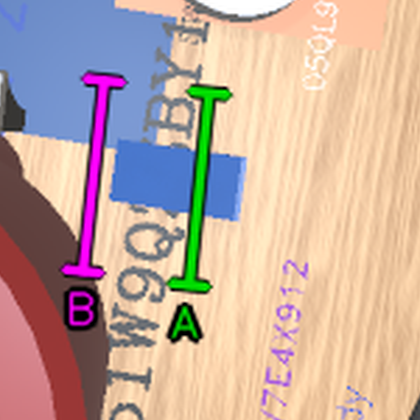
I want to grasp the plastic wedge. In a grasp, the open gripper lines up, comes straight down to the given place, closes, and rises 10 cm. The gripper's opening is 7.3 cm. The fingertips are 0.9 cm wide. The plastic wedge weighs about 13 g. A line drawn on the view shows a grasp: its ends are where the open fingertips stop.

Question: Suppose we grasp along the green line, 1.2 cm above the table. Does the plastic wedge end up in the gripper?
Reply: Yes
